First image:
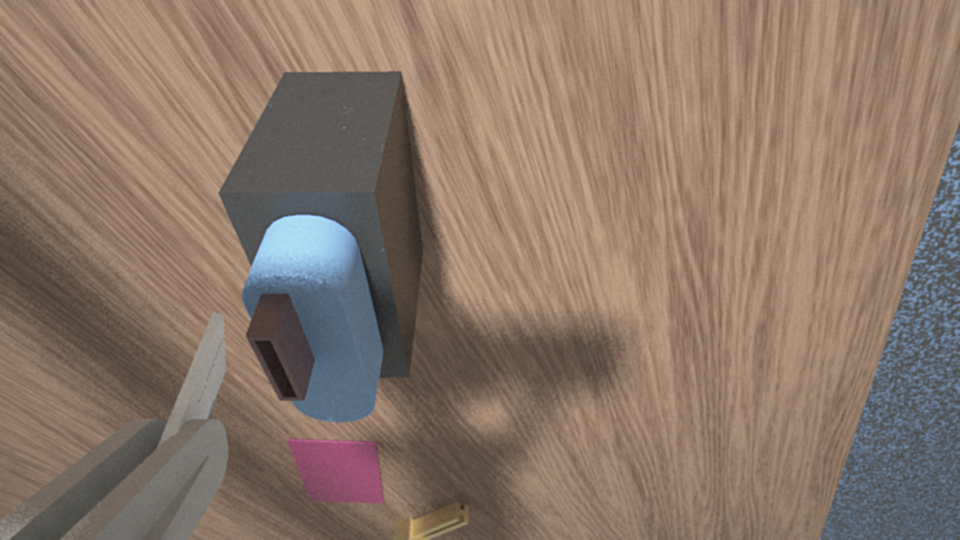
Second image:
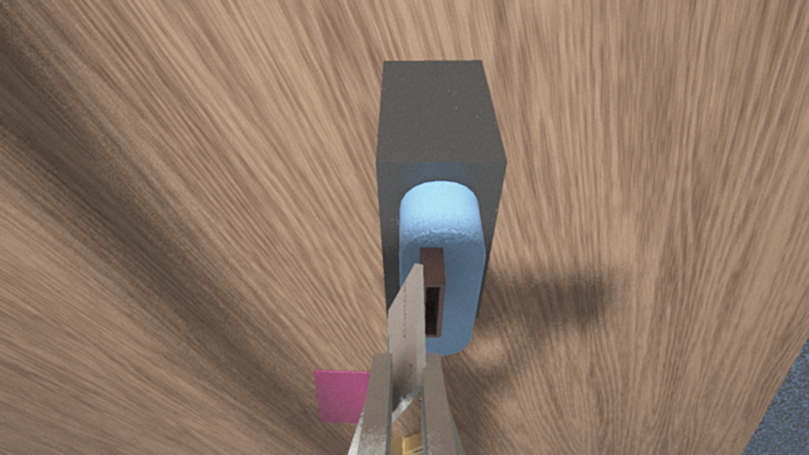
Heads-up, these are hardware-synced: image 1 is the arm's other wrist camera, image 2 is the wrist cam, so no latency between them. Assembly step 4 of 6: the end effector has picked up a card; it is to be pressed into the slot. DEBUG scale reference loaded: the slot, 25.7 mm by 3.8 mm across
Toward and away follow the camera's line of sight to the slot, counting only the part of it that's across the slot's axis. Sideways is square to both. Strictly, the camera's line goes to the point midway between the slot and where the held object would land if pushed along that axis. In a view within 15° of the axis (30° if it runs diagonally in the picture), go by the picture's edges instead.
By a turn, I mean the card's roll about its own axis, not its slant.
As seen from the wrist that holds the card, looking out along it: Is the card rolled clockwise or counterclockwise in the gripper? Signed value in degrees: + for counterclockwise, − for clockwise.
-18
